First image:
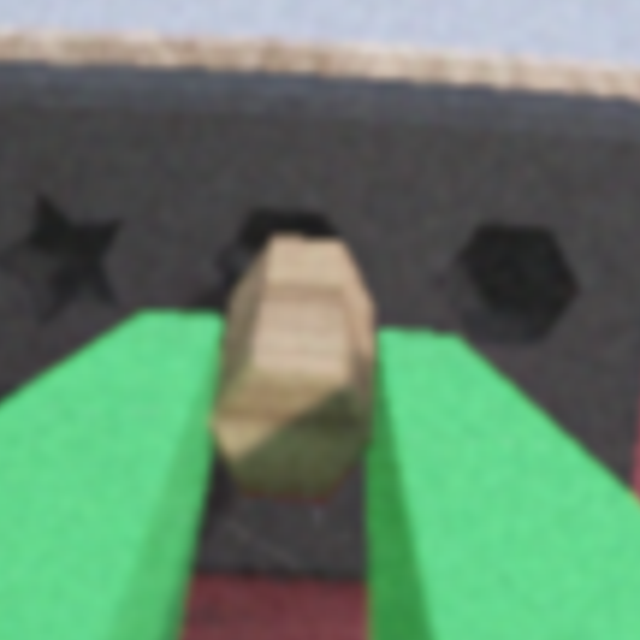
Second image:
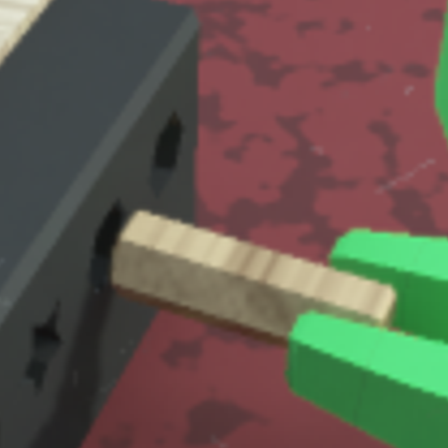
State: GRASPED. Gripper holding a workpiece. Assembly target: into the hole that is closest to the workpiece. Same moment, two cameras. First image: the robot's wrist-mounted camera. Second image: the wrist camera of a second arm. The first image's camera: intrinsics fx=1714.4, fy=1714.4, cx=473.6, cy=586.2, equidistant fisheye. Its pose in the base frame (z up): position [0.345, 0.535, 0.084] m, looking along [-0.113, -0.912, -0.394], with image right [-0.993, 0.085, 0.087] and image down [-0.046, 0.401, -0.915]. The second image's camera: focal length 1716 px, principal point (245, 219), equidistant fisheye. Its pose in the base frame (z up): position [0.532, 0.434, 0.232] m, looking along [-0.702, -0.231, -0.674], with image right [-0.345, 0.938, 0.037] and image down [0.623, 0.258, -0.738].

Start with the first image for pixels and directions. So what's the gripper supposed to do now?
Move the workpiece 1.8 mm to the left and 2.5 mm toward the top of the picture. Then push it straight in.
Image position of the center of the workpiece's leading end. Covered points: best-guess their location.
(302, 297)
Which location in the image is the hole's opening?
(285, 271)
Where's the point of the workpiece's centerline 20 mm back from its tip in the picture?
(298, 349)
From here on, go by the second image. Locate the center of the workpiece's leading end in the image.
(124, 252)
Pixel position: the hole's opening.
(108, 246)
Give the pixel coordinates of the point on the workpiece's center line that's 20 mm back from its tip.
(238, 287)
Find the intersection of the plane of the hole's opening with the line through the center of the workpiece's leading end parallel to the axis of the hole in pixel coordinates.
(113, 249)
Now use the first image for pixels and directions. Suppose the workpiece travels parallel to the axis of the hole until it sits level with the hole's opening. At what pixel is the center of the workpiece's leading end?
(302, 292)
